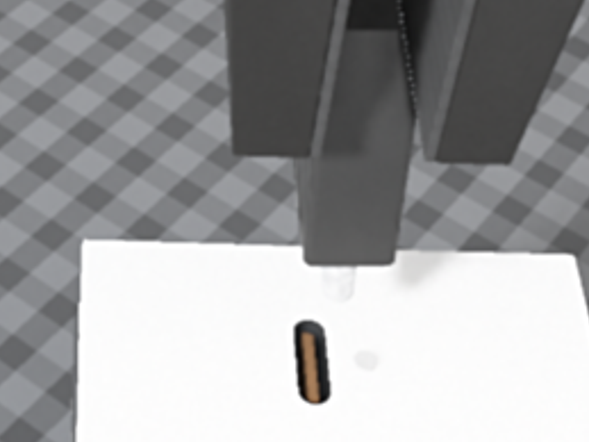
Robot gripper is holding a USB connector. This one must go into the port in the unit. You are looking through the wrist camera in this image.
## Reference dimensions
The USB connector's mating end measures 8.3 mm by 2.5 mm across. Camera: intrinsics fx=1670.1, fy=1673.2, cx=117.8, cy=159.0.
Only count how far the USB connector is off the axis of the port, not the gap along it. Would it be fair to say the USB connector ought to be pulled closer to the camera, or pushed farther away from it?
pulled

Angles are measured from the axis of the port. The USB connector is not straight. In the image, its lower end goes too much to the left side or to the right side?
right
